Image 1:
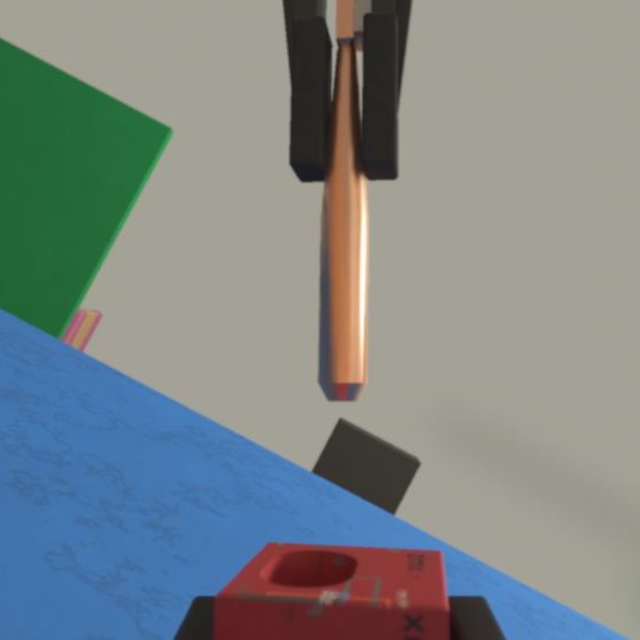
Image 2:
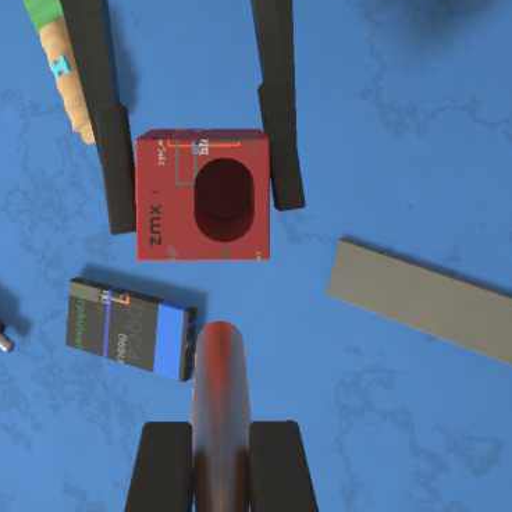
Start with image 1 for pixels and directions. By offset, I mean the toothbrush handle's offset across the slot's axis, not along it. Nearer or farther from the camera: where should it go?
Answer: nearer
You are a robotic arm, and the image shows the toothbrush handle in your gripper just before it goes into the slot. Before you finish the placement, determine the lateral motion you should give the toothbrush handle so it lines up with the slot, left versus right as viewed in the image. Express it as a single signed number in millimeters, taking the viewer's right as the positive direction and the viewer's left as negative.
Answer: -6 mm
